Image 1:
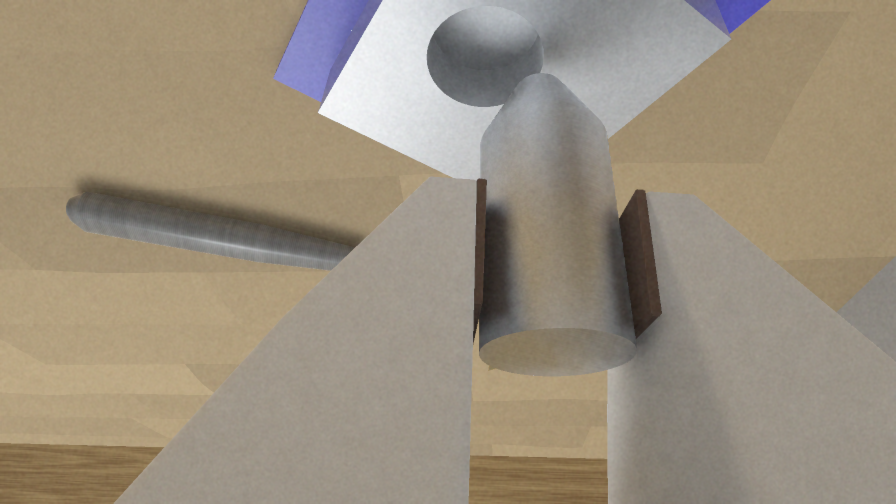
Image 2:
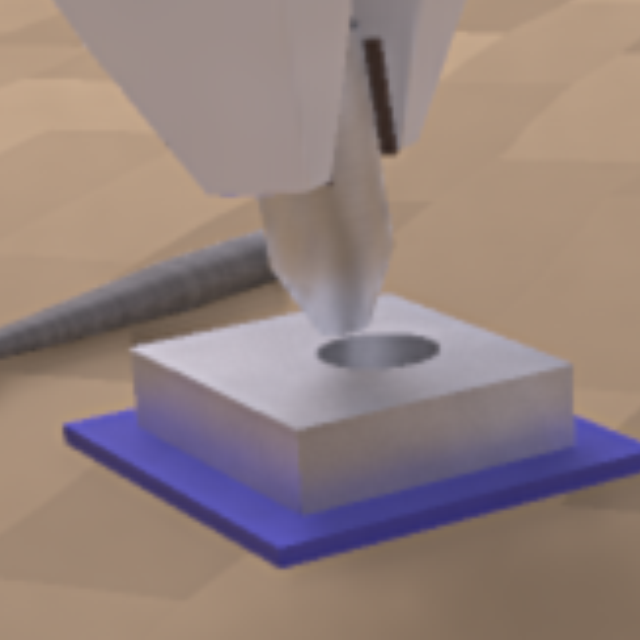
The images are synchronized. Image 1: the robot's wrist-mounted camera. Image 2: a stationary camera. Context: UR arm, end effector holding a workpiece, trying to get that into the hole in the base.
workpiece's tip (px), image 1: (538, 91)
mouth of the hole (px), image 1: (484, 60)
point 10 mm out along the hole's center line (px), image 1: (483, 97)
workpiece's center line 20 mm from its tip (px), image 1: (545, 187)
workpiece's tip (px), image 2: (344, 328)
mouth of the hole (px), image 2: (378, 350)
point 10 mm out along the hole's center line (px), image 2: (375, 291)
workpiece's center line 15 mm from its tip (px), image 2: (329, 236)
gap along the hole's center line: 6 mm
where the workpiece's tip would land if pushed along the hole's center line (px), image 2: (346, 366)
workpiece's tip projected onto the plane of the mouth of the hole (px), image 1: (537, 68)
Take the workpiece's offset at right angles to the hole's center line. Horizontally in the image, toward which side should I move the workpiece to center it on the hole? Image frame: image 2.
The right.
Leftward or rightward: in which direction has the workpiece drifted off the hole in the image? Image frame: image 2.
Leftward
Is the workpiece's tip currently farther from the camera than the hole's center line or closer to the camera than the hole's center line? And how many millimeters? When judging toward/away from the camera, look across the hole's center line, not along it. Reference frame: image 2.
8 mm closer
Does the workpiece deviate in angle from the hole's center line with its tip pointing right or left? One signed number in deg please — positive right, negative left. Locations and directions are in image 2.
6
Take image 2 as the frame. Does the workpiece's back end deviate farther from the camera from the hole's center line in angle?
yes
